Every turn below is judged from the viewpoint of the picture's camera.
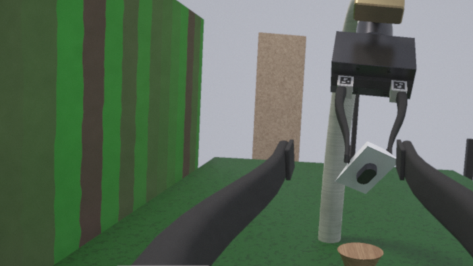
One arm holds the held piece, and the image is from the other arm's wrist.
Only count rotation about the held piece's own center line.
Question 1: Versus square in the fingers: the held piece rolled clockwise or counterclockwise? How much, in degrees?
27.4° clockwise
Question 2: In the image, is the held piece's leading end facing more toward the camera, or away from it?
Toward
